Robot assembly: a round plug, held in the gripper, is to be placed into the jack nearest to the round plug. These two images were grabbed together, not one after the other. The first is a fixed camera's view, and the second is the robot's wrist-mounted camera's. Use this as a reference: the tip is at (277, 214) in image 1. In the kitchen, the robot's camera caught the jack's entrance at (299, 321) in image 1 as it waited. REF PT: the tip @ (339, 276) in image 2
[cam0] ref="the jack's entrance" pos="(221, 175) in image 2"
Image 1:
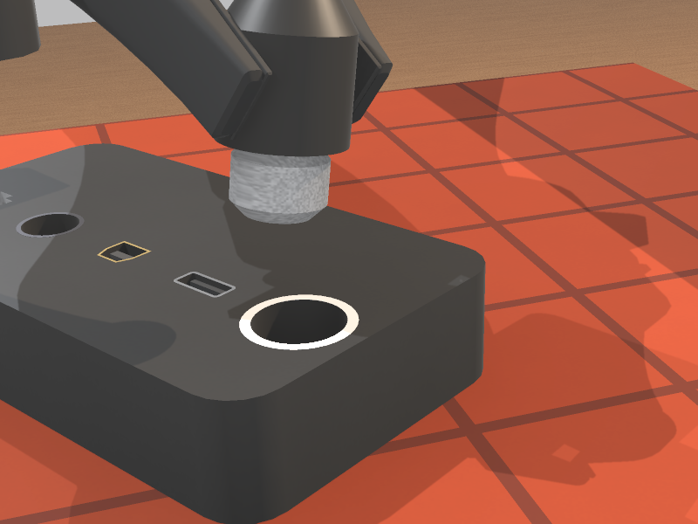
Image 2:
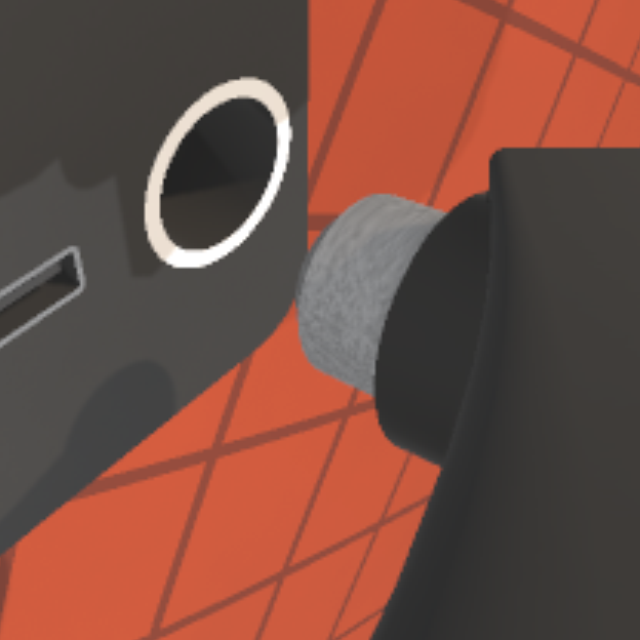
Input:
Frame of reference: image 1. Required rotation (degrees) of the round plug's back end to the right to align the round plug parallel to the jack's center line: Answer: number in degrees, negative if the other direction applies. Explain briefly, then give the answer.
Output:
Tip at (277, 214)
30 mm back along its center line: (287, 53)
If it were straight, that would be at (267, 56)
The difference has a component of 19.6 px to the right
At about 5.6 px/mm, that's 19.6 / 5.6 = 3.5 mm
Its back end leans asin(3.5 / 30) = 7° that way, so its tip points to the left
Answer: -7
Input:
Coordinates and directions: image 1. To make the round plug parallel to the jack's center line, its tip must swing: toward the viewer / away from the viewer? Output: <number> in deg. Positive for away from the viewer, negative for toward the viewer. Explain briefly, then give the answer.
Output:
If it were straight, the round plug would be seen about 68° from end-on
It's seen about 75° from end-on
Its back end leans 75 - 68 = 7° away from the viewer, so its tip points toward the viewer
Answer: +7
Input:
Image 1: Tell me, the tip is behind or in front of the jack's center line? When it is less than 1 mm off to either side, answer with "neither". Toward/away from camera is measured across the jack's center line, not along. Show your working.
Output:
Image 1: tip at (277, 214), jack at (299, 321)
Image 2: tip at (339, 276), jack at (221, 175)
Let g be the gap along the axis, d the offset away from image 1's camera, and s the offset to the right in image 1
s ≈ -2.9 mm
In image 1 it looks 20.3 mm out along the axis: 0.89 g + 0.46 d = 20.3
In image 2 it looks 14.9 mm out along the axis: 0.8 g - 0.59 d - 0.03 s = 14.9
Solving: g = 21.0 mm, d = 3.4 mm
Answer: Behind
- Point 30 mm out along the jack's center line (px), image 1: (291, 174)
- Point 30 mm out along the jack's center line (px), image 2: (440, 295)
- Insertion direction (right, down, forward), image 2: [-0.82, -0.39, 0.42]
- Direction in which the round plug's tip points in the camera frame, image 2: [-0.83, -0.25, 0.50]
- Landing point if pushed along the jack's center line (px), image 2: (192, 191)
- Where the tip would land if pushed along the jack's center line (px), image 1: (283, 313)
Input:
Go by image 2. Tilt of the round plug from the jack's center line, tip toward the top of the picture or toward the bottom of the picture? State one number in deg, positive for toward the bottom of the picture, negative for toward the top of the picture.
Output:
+6
